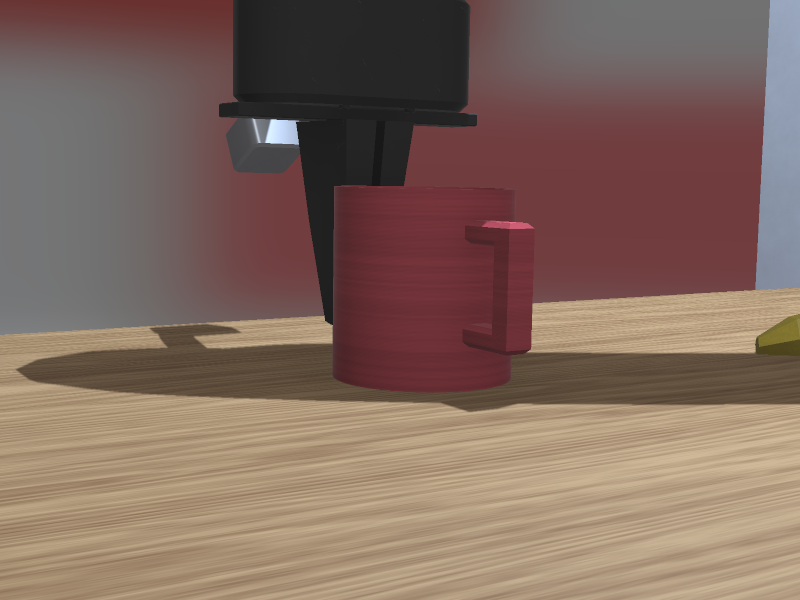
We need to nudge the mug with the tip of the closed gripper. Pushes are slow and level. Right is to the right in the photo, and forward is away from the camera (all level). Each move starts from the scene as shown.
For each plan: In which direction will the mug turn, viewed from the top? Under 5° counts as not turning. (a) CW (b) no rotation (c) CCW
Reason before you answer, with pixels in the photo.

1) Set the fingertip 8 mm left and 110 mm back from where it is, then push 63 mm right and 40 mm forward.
Center of mass: (431, 298)
Path: (316, 364) to (478, 350)
Looking along the push, its line passes 23 mm right of the center of mass.
Pushing on the right turns it counterclockwise.
Answer: c

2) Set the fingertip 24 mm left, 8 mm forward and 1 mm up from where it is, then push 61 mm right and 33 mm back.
Center of mass: (431, 298)
Path: (301, 319) to (432, 331)
Looking along the push, its line passes 27 mm left of the center of mass.
Pushing on the left turns it clockwise.
Answer: a
